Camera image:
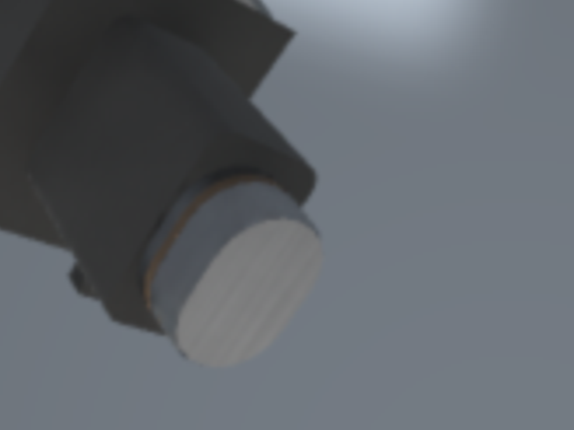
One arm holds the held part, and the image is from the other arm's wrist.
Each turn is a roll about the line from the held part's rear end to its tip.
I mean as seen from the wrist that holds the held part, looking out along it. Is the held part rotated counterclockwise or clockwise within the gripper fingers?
clockwise
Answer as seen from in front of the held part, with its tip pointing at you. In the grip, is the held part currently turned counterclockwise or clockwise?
counterclockwise
